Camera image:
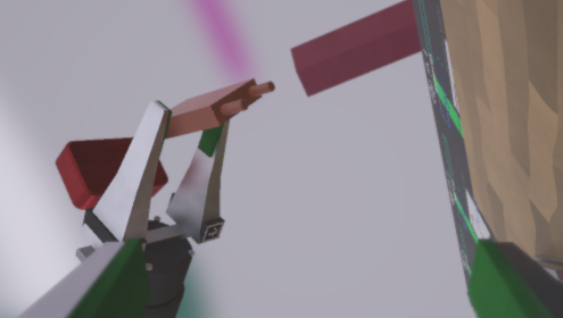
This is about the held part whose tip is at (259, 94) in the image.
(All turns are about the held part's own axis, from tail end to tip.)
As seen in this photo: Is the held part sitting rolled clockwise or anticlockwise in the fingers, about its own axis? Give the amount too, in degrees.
23° anticlockwise
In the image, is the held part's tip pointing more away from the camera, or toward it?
toward
